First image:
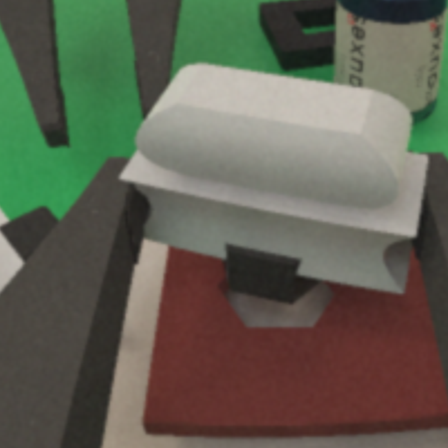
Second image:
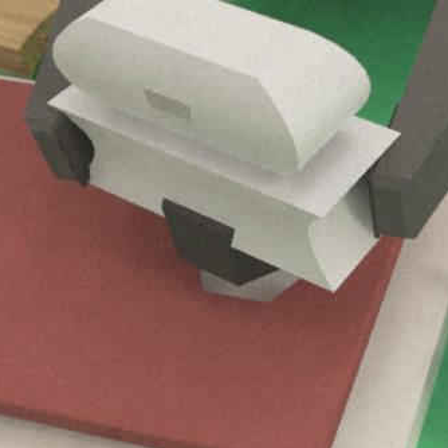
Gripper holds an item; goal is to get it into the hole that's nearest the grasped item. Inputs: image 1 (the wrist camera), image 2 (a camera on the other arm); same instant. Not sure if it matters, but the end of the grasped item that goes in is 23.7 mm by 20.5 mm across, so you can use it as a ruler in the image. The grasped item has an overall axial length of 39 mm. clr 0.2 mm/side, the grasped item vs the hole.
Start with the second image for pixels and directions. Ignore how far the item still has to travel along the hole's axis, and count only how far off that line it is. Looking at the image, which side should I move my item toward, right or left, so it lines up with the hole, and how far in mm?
Right, 0.6 mm
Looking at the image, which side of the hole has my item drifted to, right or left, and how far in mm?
Left, 0.6 mm
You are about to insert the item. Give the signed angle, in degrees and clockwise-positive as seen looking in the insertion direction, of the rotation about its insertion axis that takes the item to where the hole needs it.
-16.2°
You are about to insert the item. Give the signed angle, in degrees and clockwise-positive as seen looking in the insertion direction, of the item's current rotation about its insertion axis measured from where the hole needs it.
+16.2°
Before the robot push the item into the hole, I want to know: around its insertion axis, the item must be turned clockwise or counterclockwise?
Counterclockwise
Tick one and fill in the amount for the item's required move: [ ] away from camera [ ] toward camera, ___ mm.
Away from camera, 1.8 mm
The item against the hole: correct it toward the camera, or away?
away
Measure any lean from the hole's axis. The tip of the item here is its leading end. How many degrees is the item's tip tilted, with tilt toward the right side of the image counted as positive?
-1.6°
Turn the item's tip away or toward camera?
away
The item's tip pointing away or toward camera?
toward
